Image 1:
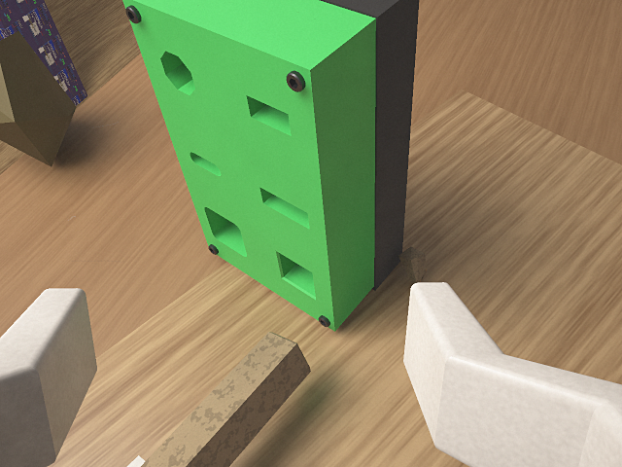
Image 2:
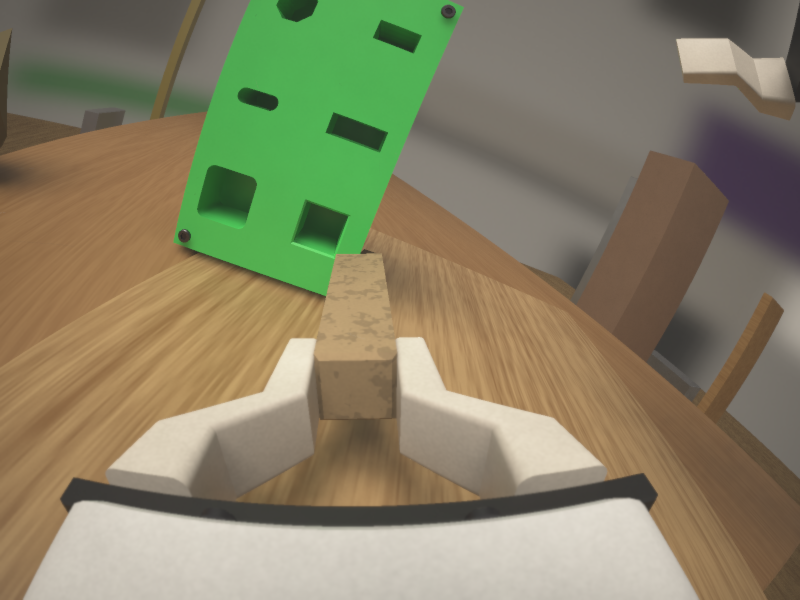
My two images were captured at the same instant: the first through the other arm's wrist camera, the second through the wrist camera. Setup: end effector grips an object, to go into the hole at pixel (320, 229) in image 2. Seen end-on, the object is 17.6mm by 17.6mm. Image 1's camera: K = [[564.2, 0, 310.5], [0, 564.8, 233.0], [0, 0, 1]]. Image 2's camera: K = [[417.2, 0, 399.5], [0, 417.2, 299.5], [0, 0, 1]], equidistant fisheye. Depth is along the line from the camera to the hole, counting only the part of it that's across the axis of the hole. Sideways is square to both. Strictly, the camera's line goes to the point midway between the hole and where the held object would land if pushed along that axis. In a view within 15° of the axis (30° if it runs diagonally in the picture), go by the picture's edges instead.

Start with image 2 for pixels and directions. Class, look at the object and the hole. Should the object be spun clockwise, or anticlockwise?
clockwise
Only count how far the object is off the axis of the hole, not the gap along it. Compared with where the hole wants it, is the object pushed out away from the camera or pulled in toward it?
Pushed out
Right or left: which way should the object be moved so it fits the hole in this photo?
left
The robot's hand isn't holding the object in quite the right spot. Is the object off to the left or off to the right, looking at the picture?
It's off to the right.
